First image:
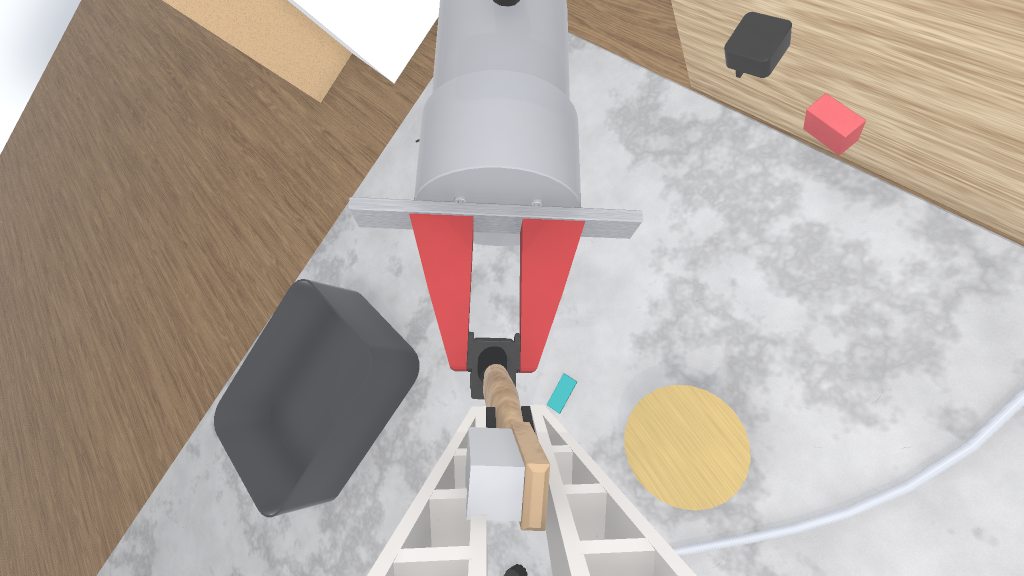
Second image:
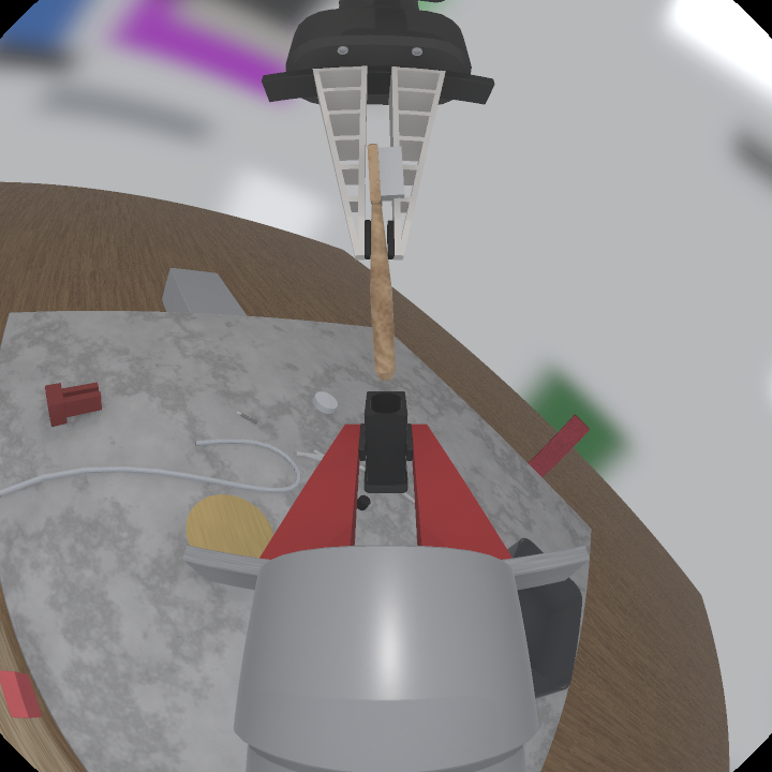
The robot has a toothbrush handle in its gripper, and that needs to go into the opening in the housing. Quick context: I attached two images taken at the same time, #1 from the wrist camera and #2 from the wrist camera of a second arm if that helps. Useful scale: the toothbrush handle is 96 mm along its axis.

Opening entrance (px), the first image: (494,370)
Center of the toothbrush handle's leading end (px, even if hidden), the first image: (494,380)
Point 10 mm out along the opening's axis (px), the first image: (494,372)
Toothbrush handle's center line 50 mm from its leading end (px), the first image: (508,419)
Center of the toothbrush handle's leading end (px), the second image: (385,377)
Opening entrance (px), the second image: (386,402)
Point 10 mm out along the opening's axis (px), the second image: (386,380)
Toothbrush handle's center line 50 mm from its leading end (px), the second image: (379,255)
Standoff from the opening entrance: 10.2 mm
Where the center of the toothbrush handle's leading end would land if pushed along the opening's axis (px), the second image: (385,399)
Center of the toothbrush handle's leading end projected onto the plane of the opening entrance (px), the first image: (493,378)
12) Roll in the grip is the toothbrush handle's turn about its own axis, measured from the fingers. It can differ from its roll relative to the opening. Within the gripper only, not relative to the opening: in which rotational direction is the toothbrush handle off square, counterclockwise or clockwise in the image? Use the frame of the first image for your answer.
Clockwise
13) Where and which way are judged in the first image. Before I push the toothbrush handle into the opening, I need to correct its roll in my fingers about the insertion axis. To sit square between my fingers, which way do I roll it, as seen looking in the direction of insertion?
Counterclockwise
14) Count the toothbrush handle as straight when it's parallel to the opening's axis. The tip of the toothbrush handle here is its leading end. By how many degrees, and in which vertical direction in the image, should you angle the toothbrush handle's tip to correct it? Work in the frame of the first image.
6° down
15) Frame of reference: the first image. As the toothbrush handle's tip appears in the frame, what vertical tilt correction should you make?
Tip tilted down
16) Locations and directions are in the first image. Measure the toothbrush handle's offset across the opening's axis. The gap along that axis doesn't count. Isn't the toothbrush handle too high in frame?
No
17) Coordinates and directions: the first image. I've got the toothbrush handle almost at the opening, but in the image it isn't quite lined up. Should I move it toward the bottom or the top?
top
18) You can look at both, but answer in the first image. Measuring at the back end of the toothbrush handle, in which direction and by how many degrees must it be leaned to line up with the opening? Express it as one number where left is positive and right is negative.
+3°
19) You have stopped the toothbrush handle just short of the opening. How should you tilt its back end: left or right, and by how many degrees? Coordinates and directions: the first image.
Left, 3°
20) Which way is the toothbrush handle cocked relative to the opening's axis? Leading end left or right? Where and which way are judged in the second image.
Right
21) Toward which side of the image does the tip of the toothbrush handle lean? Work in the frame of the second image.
Right
